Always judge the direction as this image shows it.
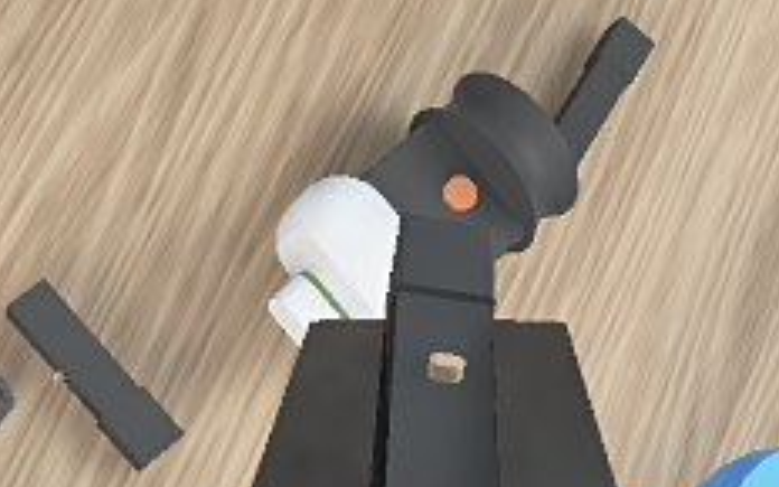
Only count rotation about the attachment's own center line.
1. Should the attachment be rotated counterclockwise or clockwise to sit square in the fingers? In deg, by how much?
10.0° counterclockwise
